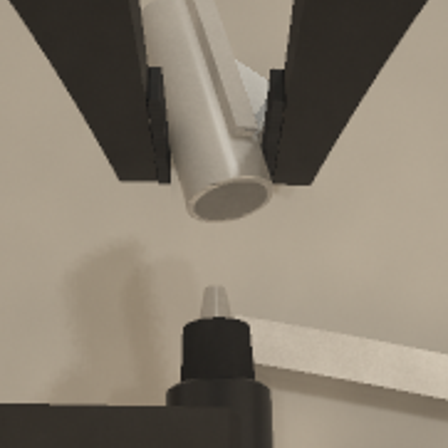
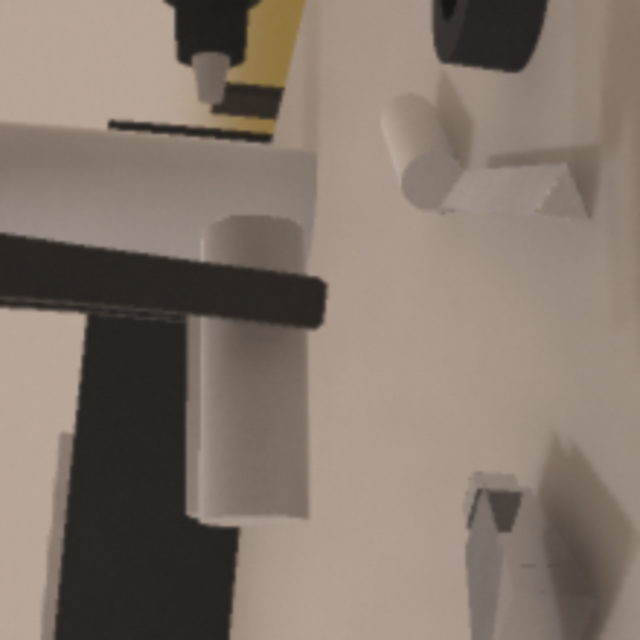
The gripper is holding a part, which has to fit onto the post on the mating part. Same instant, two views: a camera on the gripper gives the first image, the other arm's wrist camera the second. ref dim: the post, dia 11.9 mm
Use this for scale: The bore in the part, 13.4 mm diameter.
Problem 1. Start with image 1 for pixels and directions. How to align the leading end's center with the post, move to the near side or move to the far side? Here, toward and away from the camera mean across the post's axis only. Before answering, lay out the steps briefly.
Image 1: leading end at (231, 201), post at (215, 289)
Image 2: leading end at (253, 232), post at (210, 100)
Let g be the gap along the axis, d the offset away from image 1's camera, and s the offset to the right in image 1
s ≈ 3.3 mm
In image 1 it looks 15.7 mm out along the axis: 0.93 g - 0.38 d = 15.7
In image 2 it looks 7.0 mm across the axis (right is positive): 1.0 d - 0.02 s = 7.0
Solving: g = 19.8 mm, d = 7.1 mm
=> near side
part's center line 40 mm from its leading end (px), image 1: (178, 33)
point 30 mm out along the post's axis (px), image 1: (208, 132)
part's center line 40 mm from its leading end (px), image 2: (254, 495)
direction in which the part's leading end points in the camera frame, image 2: [0.02, -0.97, 0.23]
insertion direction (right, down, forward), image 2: [0.03, -1.00, 0.03]
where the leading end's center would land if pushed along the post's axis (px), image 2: (254, 108)
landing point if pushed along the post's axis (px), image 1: (235, 304)
